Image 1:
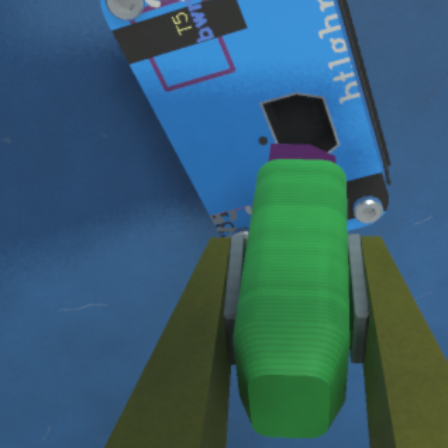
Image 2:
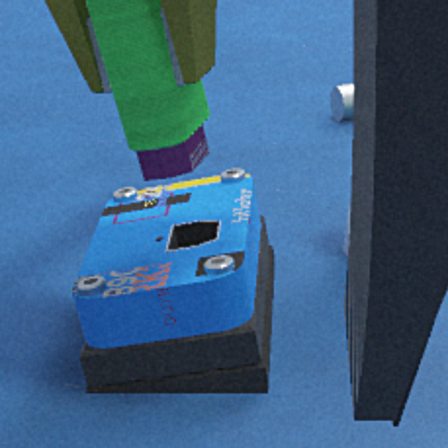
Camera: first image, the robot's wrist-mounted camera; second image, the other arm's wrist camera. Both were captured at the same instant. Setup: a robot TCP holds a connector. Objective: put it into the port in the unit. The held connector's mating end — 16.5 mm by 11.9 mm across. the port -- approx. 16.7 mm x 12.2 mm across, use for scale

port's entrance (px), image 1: (302, 129)
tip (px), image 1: (303, 179)
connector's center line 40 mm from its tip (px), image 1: (293, 349)
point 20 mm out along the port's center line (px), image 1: (303, 186)
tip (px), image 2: (179, 165)
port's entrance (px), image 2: (194, 234)
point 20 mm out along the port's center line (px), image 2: (177, 157)
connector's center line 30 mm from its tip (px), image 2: (145, 42)
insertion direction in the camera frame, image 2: [0.21, 0.83, 0.52]
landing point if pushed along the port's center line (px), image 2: (194, 234)
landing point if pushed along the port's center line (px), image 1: (302, 129)
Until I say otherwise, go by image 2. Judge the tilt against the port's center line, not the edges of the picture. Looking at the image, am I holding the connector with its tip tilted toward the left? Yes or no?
No
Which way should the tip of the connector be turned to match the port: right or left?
Left
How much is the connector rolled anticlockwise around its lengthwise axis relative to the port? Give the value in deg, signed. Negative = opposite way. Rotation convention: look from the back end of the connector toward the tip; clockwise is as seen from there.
-17
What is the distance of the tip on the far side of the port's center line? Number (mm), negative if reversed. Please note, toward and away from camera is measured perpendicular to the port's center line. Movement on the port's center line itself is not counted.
+0.1
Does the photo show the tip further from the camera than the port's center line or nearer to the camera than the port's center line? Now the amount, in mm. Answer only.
further, 0.1 mm
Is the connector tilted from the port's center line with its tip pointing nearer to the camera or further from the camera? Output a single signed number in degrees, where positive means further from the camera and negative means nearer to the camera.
0
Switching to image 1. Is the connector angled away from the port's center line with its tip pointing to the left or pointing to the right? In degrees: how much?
right, 3 degrees
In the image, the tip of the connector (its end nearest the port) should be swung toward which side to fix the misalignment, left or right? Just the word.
left
